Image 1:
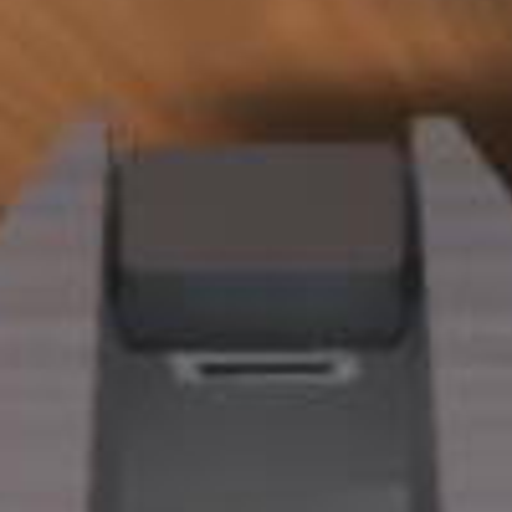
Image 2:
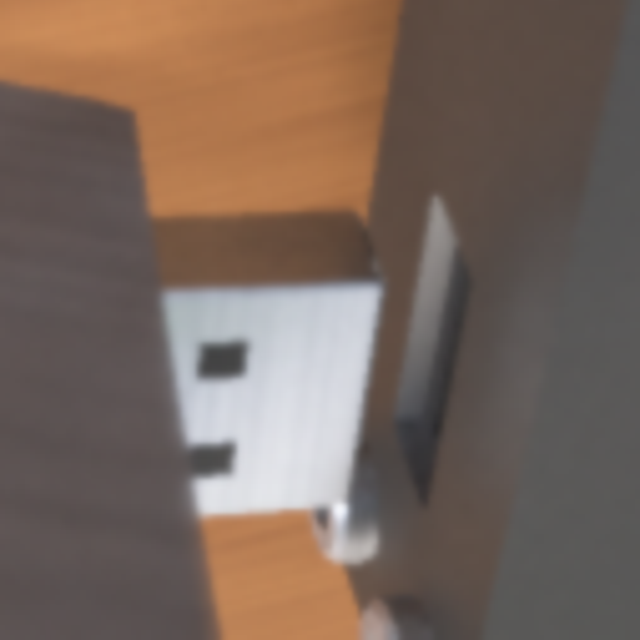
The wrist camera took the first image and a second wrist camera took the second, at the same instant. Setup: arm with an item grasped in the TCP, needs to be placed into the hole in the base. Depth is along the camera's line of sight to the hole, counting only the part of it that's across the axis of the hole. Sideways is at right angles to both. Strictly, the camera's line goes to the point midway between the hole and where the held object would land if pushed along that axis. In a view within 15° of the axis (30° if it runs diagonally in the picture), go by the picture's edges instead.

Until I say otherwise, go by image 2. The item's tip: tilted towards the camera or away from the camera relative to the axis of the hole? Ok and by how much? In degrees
0.1 degrees towards
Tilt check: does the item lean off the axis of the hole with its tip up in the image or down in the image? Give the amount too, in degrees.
0.1 degrees up
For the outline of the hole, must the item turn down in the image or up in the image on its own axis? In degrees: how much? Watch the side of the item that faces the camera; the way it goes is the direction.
0.0 degrees
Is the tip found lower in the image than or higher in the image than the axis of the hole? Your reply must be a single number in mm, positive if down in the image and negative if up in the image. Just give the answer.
-0.1
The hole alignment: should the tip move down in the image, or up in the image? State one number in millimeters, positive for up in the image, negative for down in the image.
-0.1
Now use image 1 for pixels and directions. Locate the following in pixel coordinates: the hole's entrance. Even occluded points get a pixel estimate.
(266, 343)
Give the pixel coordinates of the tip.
(263, 330)
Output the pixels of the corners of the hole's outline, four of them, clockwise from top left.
(171, 307), (359, 305), (361, 379), (171, 381)
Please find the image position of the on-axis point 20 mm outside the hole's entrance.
(266, 273)
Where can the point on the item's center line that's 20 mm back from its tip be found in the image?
(262, 256)
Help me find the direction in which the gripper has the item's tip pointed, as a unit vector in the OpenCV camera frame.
[0.02, 0.35, 0.94]
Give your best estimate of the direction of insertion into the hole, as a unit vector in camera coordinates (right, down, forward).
[0.02, 0.35, 0.94]
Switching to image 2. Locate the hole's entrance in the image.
(429, 357)
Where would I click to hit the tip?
(354, 360)
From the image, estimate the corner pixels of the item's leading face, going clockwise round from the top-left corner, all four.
(358, 203), (388, 284), (350, 508), (324, 427)
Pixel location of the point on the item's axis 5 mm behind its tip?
(223, 368)
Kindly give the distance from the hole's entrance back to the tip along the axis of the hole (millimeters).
2.9
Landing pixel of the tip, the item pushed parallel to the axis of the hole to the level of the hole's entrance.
(427, 355)
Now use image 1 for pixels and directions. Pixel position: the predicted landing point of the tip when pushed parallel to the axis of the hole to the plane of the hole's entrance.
(263, 339)
